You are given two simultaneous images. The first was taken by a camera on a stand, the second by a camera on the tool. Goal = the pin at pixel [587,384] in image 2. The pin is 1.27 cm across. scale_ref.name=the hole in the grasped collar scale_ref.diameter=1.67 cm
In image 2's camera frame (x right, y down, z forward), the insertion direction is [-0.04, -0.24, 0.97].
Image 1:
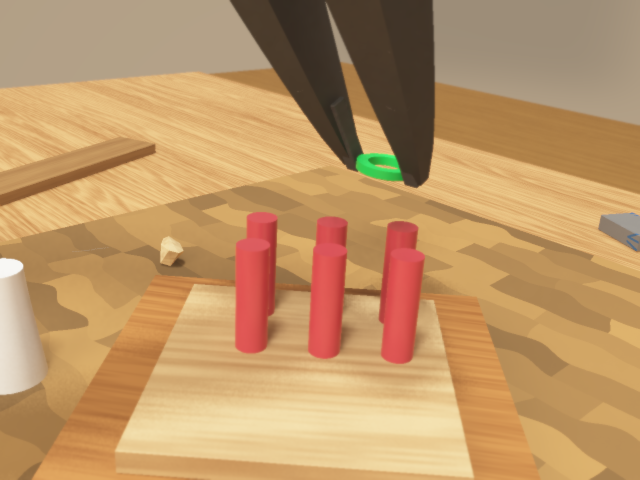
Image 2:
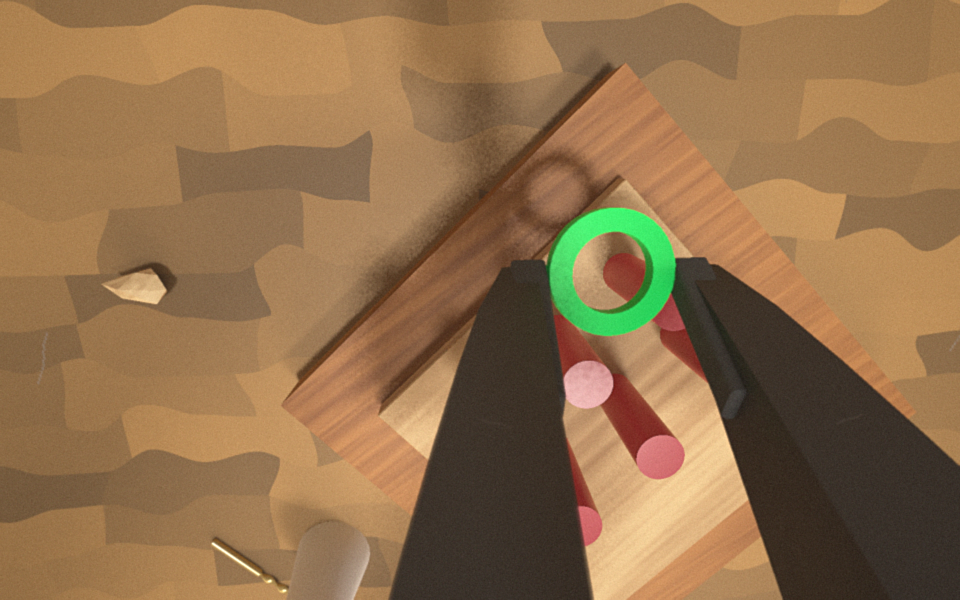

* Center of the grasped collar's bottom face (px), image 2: (606, 270)
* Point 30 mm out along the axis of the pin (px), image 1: (337, 150)
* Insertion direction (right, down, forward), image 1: [-0.05, 0.92, 0.38]
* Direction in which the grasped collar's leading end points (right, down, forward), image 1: [-0.12, 0.91, 0.40]
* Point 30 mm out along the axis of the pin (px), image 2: (624, 444)

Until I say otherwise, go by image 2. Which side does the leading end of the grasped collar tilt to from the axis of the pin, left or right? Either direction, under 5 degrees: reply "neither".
neither

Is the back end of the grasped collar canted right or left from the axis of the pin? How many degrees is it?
3 degrees right
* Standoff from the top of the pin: 15.7 mm

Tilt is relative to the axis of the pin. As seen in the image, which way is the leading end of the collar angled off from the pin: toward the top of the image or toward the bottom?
bottom

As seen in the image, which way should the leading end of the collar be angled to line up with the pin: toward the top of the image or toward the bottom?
top
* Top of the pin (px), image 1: (332, 221)

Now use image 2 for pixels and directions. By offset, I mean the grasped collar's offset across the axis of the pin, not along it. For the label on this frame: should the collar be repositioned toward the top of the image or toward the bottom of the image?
Bottom

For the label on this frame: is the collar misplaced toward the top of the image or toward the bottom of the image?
Top
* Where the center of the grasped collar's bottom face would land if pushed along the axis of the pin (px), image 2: (588, 258)
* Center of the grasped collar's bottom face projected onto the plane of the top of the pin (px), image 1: (382, 205)
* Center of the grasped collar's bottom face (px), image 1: (385, 171)

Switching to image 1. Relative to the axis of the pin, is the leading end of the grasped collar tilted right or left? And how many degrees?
4 degrees left

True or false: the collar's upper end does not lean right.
false
